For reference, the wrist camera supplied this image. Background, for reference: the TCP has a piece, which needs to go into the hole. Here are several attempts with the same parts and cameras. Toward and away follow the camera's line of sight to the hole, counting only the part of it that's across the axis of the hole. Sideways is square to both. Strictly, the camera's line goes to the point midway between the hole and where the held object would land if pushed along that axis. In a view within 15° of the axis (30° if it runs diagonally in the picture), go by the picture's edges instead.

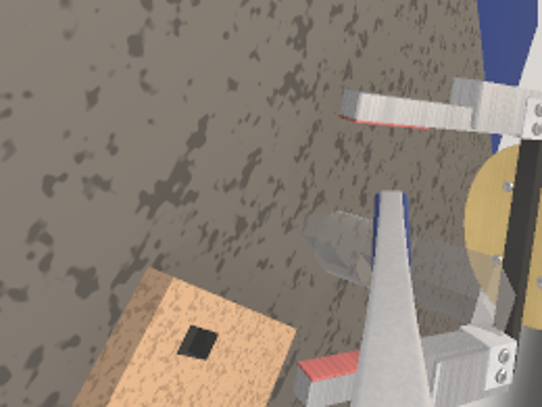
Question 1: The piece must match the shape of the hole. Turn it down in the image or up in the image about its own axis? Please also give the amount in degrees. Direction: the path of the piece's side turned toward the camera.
9.8 degrees down
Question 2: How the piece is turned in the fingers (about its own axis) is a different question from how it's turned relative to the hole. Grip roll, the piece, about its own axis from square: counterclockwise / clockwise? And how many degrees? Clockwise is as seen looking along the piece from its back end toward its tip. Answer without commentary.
28.6 degrees counterclockwise
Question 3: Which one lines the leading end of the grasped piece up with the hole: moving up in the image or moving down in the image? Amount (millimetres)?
33.6 mm down
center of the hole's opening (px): [198, 343]
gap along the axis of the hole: 20.6 mm

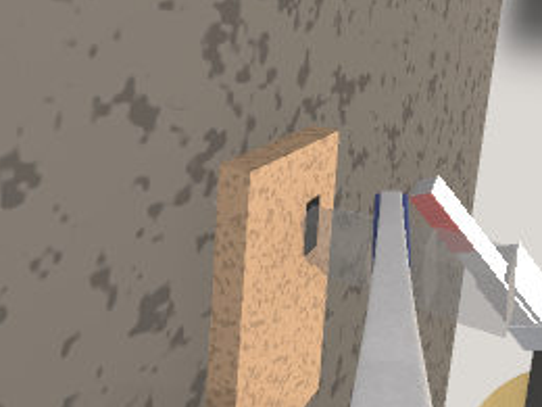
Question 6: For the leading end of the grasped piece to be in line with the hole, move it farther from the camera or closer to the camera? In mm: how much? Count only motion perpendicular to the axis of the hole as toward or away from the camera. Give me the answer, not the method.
0.4 mm farther
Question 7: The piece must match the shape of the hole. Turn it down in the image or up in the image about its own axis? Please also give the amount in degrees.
20.6 degrees up
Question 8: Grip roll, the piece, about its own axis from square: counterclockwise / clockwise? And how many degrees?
7.5 degrees counterclockwise
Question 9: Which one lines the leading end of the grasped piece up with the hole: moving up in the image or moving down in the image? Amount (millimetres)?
2.2 mm up
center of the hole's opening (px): [311, 225]
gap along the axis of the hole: 0.1 mm

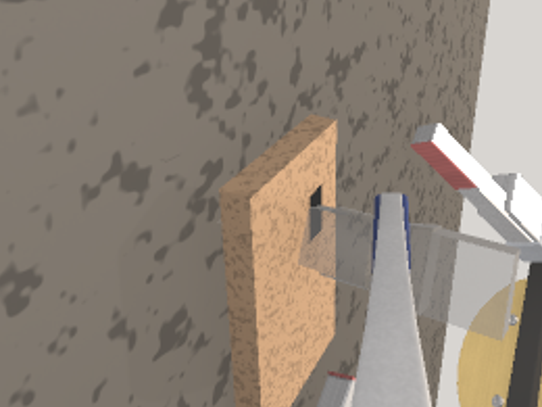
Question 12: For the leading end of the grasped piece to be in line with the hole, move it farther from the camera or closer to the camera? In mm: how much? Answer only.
5.5 mm farther
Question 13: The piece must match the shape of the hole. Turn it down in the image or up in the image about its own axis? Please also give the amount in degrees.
28.3 degrees down
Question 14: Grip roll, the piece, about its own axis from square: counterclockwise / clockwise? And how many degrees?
28.3 degrees clockwise
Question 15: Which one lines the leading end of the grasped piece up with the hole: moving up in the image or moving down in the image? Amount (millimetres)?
5.4 mm up
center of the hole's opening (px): [316, 212]
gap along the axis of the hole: 2.3 mm

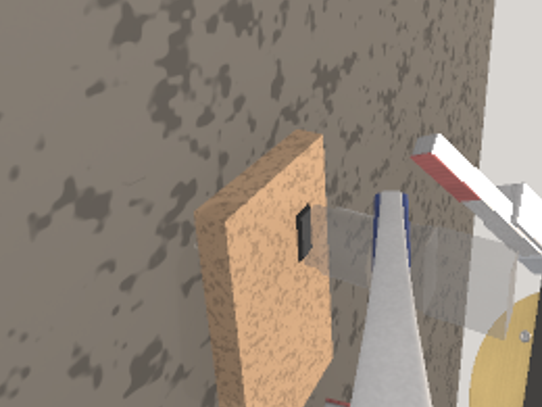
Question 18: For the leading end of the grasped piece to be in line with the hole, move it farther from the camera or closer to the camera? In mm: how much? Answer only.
0.0 mm
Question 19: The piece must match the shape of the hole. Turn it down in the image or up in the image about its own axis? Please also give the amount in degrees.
0.0 degrees
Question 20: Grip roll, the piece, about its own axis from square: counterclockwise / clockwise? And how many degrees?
0.0 degrees
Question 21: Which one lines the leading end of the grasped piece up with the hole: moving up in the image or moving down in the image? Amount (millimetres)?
0.0 mm
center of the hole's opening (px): [304, 232]
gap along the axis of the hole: 1.4 mm

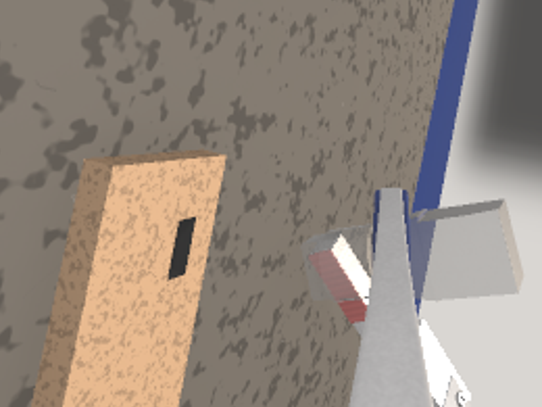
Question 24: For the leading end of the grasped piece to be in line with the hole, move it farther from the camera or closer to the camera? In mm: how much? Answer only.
12.6 mm closer
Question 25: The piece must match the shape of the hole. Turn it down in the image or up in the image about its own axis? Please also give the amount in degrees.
8.6 degrees up
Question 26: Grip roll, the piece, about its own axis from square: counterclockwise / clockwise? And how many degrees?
17.7 degrees clockwise
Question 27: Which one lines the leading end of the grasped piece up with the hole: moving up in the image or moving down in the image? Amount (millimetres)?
4.5 mm down
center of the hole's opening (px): [182, 247]
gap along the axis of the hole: 30.2 mm

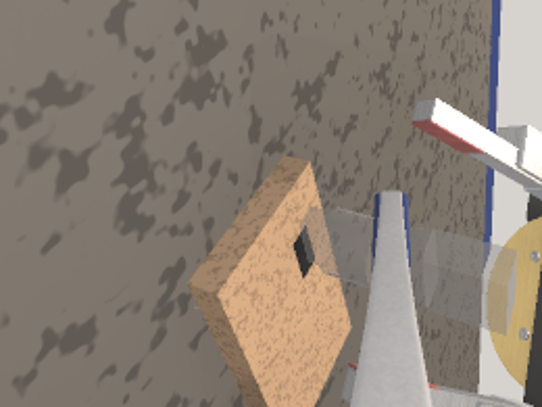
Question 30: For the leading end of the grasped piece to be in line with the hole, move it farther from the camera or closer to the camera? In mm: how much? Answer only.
7.5 mm farther
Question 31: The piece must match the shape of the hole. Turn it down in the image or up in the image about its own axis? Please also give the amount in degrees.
1.3 degrees down
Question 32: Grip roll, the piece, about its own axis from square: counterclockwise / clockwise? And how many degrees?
13.9 degrees counterclockwise
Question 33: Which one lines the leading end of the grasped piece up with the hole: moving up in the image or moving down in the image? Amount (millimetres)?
4.7 mm down
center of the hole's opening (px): [304, 252]
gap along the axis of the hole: 3.2 mm

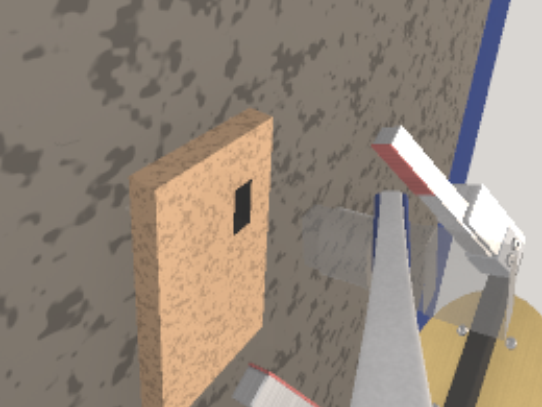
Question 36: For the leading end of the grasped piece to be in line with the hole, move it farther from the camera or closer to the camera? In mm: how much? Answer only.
1.1 mm closer
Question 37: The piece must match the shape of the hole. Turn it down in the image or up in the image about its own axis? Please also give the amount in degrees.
0.3 degrees down
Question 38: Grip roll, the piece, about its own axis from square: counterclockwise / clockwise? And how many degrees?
0.8 degrees clockwise
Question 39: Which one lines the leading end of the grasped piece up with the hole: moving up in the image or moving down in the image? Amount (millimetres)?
1.2 mm down
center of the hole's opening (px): [242, 207]
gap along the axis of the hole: 20.4 mm

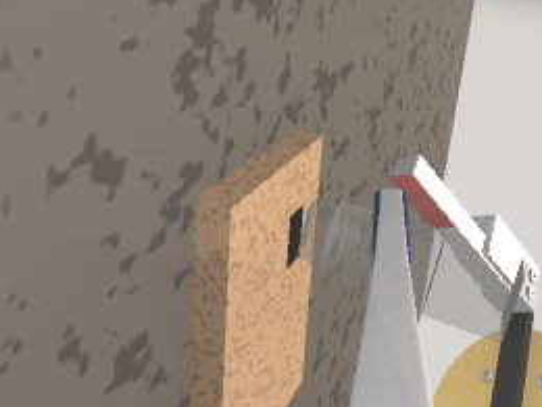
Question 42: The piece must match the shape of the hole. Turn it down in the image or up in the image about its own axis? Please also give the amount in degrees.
1.0 degrees up
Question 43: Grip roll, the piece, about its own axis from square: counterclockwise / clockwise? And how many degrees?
4.7 degrees clockwise
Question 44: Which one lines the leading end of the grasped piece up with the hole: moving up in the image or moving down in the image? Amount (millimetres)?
3.1 mm down
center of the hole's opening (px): [295, 236]
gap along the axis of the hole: 2.1 mm
